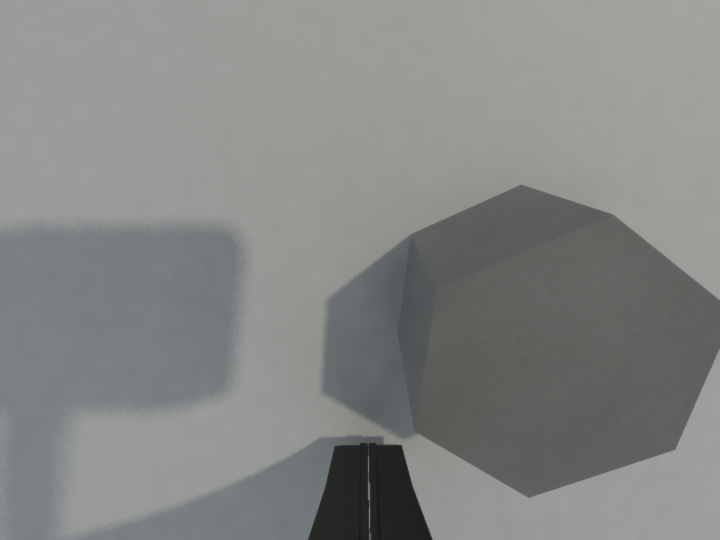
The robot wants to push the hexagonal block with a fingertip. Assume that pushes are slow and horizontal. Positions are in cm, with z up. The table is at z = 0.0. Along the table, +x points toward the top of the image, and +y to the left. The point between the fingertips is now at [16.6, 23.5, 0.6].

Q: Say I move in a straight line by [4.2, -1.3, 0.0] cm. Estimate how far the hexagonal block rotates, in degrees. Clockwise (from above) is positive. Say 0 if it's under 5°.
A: 21

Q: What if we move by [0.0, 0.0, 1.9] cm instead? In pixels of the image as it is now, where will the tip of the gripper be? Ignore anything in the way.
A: [369, 530]

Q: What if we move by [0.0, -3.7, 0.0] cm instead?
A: [515, 458]
